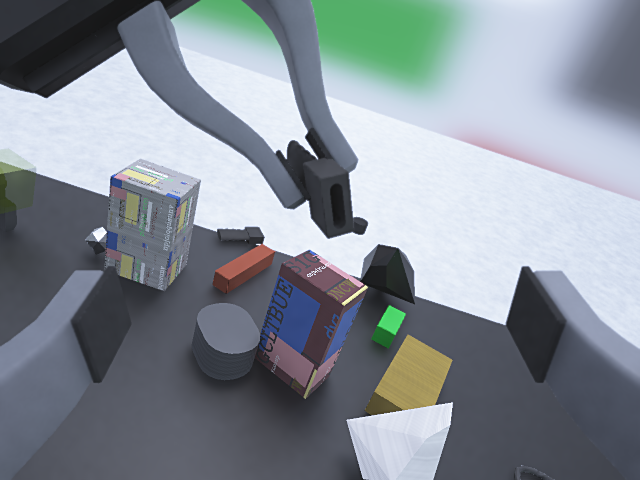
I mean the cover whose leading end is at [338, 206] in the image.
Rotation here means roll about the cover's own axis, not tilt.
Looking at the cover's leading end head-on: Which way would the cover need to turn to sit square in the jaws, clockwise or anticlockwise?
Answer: anticlockwise
